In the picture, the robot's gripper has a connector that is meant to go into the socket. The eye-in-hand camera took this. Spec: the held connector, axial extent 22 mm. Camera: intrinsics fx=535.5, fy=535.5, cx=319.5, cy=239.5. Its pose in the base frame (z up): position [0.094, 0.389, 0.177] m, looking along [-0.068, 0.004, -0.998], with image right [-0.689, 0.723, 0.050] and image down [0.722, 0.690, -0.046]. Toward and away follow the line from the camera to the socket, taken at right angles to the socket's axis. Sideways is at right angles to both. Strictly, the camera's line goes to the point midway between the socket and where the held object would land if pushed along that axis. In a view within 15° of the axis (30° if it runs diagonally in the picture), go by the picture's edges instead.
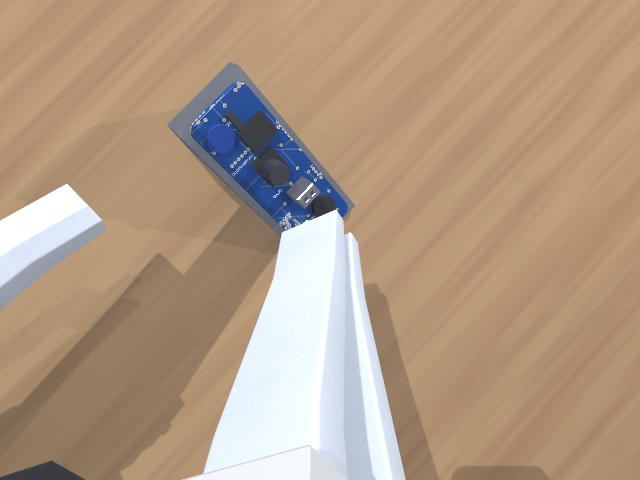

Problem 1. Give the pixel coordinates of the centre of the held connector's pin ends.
(290, 222)
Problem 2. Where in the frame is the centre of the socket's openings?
(309, 196)
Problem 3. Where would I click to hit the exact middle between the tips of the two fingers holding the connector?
(319, 238)
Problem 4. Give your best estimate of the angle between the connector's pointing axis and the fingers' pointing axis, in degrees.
32 degrees
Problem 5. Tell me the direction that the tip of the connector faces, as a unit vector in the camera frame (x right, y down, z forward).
[-0.46, -0.37, 0.81]
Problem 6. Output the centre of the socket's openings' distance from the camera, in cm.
15.7 cm
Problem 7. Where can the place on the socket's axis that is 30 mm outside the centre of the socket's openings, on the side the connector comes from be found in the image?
(363, 232)
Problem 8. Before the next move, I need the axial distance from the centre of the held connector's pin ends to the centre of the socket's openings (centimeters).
0.75 cm
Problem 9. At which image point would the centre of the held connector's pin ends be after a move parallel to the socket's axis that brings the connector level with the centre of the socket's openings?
(279, 213)
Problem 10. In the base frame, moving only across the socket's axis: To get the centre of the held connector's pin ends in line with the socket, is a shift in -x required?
Yes
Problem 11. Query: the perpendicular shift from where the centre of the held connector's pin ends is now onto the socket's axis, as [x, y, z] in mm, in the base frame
[-9.8, 2.5, -1.8]
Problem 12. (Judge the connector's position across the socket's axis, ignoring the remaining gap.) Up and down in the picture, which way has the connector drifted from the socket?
Down
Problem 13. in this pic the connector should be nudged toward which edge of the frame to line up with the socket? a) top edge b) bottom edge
a
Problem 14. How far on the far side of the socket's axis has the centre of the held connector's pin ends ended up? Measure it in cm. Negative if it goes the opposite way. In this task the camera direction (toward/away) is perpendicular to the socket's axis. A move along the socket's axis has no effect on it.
-0.46
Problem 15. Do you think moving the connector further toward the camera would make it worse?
Yes
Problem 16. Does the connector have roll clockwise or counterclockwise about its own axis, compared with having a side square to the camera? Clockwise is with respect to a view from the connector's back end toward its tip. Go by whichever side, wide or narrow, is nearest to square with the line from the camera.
Clockwise
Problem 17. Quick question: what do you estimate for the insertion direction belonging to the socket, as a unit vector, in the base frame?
[0.00, -0.58, -0.81]
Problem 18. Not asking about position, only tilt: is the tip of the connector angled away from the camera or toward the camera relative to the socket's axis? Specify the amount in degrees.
Hard to tell from this view: somewhere between 7 degrees toward and 22 degrees away. A closer look or another angle would help.
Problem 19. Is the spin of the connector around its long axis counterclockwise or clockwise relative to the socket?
Clockwise
